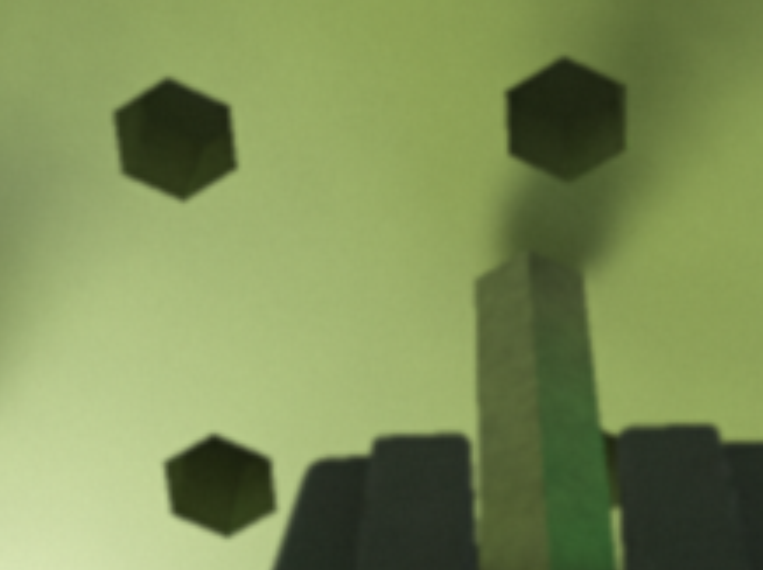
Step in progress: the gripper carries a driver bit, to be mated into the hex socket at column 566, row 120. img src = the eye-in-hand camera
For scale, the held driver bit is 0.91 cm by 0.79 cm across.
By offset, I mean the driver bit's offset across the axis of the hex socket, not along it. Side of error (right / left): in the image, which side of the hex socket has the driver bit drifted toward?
Left

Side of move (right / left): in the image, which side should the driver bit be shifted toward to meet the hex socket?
Right

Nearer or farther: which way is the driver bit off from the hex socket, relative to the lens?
Farther

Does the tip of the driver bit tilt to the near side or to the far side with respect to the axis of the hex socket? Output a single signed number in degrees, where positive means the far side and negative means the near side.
-4

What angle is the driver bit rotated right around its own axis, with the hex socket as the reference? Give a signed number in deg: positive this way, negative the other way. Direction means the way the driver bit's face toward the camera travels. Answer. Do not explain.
0

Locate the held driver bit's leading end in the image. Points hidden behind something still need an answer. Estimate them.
(529, 298)

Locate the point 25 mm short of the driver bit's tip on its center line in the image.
(544, 510)

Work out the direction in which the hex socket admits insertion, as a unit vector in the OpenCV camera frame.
[0.04, -0.41, 0.91]

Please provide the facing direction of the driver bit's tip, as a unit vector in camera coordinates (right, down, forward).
[0.03, -0.47, 0.88]

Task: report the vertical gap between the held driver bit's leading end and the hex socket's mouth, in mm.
2.8 mm

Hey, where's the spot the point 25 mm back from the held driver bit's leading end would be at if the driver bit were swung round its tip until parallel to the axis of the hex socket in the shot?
(538, 486)

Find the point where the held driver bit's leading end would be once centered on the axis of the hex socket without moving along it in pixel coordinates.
(568, 135)

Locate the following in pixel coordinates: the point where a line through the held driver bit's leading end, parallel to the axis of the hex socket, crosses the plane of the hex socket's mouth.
(528, 281)
